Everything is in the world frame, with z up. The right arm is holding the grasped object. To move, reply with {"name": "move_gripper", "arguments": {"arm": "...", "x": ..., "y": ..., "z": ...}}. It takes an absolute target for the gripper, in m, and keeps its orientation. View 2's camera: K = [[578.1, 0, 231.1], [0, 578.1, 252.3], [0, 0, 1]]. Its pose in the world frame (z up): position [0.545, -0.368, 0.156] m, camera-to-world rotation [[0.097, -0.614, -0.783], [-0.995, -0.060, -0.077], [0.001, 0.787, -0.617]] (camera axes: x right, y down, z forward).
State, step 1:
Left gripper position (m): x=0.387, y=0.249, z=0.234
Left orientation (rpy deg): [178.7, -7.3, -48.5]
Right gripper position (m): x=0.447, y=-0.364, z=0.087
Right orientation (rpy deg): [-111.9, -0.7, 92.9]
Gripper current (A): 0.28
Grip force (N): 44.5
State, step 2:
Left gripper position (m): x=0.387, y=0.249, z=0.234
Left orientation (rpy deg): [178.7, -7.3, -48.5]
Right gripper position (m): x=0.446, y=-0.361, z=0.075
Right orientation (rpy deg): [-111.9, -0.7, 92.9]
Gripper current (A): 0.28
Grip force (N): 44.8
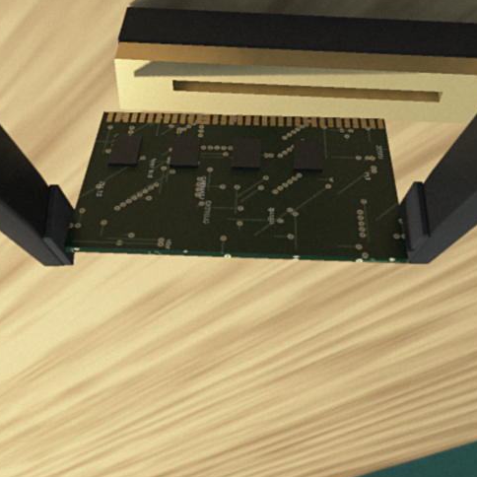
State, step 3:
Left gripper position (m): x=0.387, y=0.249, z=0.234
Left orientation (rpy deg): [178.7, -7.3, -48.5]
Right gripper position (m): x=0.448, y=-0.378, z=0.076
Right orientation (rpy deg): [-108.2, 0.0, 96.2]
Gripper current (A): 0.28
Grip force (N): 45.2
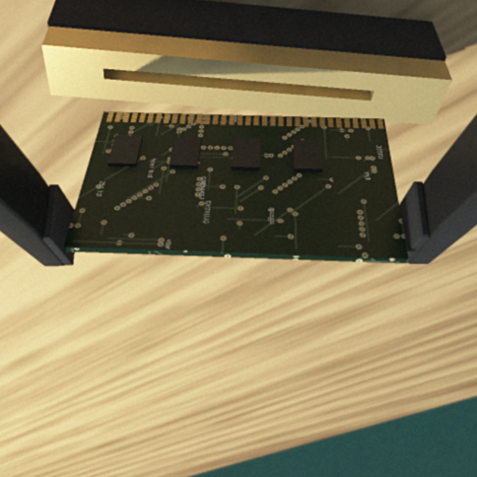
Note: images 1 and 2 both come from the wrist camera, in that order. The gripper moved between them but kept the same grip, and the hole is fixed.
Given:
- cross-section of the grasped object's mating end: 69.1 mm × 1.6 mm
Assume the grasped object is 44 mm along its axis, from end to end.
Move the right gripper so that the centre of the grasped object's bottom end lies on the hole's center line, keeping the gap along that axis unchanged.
{"name": "move_gripper", "arguments": {"arm": "right", "x": 0.448, "y": -0.378, "z": 0.076}}
